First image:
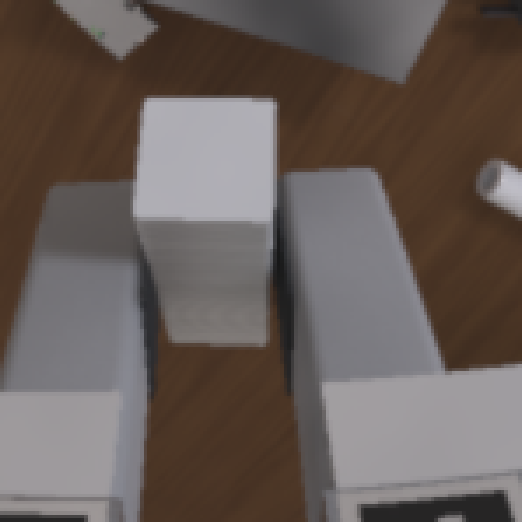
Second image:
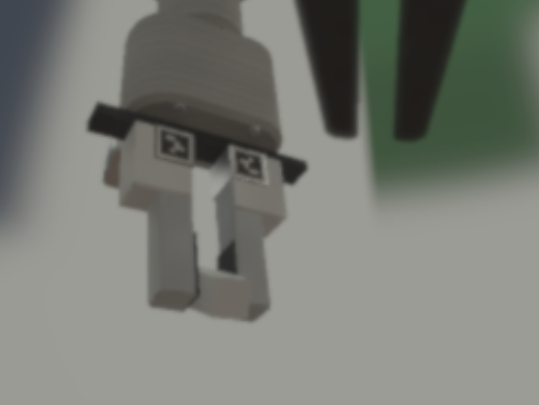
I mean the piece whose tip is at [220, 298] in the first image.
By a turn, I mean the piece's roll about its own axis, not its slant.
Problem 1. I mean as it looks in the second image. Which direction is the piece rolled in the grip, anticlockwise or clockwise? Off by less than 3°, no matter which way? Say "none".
Anticlockwise
